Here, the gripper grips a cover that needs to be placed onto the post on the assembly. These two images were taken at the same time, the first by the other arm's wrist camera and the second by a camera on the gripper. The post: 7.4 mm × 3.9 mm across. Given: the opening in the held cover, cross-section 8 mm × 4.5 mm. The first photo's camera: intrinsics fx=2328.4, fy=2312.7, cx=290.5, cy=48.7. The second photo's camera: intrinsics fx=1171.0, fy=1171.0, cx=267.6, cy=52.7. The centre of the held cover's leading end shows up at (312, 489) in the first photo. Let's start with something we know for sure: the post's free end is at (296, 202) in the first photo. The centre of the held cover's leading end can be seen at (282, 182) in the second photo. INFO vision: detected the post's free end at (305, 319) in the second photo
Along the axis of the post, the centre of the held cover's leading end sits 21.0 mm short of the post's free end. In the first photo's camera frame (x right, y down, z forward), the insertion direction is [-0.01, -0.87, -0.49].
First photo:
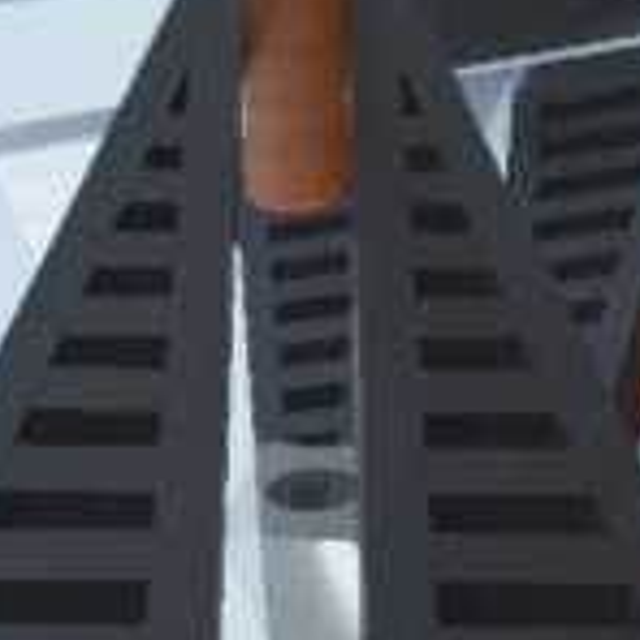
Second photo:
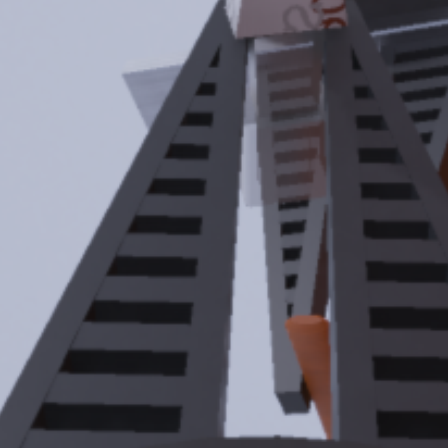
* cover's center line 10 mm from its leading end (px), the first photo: (351, 582)
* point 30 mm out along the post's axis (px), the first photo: (299, 518)
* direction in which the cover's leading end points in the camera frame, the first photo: [-0.30, -0.81, -0.50]
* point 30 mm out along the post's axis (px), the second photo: (250, 164)
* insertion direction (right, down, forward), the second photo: [0.27, 0.83, 0.48]
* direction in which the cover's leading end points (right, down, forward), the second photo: [-0.01, 0.82, 0.57]
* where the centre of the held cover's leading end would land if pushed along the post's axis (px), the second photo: (318, 286)
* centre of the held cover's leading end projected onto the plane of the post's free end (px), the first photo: (311, 257)
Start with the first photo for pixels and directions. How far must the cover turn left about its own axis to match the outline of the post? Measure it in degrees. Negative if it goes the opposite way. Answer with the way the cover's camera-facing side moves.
-31
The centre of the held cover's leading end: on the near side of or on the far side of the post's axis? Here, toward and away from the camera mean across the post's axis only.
near side
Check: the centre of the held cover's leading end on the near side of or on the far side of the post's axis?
near side
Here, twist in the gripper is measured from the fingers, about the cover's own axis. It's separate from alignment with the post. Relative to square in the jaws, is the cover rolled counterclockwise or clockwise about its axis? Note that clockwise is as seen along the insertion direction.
counterclockwise
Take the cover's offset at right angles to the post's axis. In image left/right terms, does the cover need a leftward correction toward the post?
Yes
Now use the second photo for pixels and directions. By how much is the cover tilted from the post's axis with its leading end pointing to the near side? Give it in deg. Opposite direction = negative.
-9
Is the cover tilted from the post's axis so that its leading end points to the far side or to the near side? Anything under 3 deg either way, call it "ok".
far side
